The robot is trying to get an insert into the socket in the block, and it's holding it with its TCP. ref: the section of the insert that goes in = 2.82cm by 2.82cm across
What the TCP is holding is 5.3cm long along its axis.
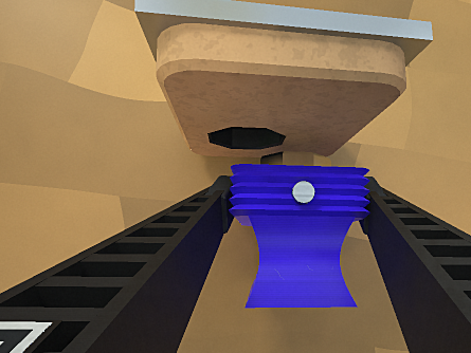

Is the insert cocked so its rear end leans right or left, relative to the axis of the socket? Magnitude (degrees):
2 deg left
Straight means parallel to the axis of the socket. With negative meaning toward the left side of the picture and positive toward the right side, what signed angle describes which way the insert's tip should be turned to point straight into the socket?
-2°
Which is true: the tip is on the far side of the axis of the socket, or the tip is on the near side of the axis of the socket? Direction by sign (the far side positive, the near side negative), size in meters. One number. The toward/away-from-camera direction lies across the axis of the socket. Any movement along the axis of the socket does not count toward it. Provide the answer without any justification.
-0.0016
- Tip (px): (294, 160)
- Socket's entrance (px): (247, 139)
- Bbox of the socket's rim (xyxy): [210, 127, 283, 149]
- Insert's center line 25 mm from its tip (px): (294, 221)
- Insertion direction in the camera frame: [-0.02, -0.99, 0.15]
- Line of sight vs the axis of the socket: 73 deg
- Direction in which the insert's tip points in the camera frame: [0.01, -0.98, 0.17]
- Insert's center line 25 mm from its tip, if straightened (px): (296, 221)
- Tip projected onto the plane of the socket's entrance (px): (294, 138)
